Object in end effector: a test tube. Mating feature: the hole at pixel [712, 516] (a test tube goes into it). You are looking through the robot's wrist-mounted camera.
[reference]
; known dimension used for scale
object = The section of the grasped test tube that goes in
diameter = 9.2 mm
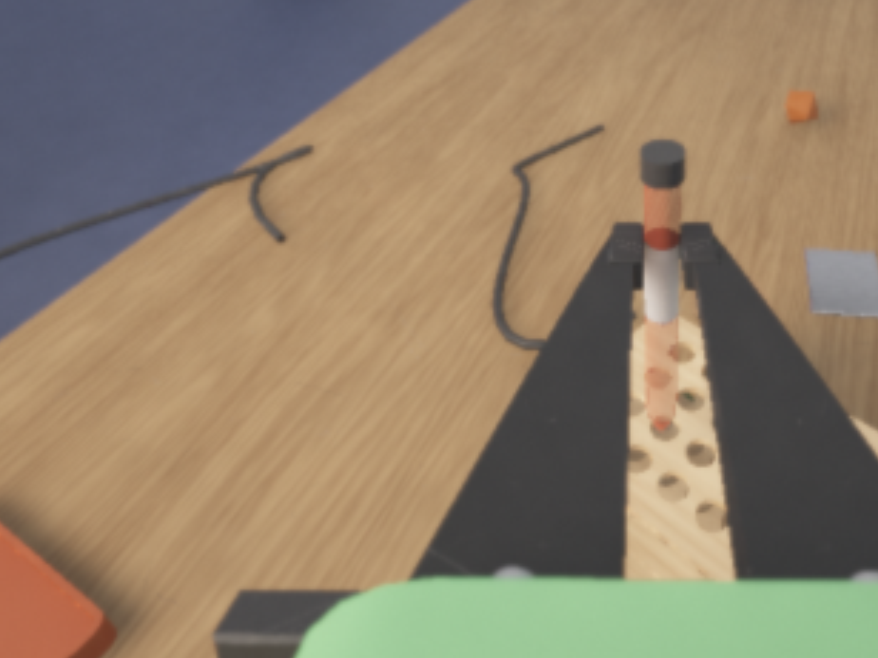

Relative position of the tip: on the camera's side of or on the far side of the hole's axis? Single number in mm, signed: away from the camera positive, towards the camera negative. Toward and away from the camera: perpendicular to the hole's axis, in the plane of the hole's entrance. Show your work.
Tip at (661, 427), hole at (712, 516)
Gap along the axis ≈ 13.0 mm
Pushed straight in, it lands at (661, 452)
Its miss has a component of 60.6 px away from the camera
Scale that way ≈ 3.03 px/mm
Offset = 60.6 / 3.03 = 20.0 mm
Answer: 20.0
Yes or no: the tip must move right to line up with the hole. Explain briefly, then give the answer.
Tip at (661, 427), hole at (712, 516)
Gap along the axis ≈ 13.0 mm
Pushed straight in, it lands at (661, 452)
Its miss has a component of 50.7 px left
Scale that way ≈ 3.22 px/mm
Offset = 50.7 / 3.22 = 15.7 mm
Answer: yes
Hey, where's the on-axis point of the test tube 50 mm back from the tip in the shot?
(661, 314)
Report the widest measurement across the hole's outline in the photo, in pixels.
35 px
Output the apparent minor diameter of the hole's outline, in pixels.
32 px
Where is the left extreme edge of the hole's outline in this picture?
(694, 515)
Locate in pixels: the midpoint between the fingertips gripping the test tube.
(661, 236)
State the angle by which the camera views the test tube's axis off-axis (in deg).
36°
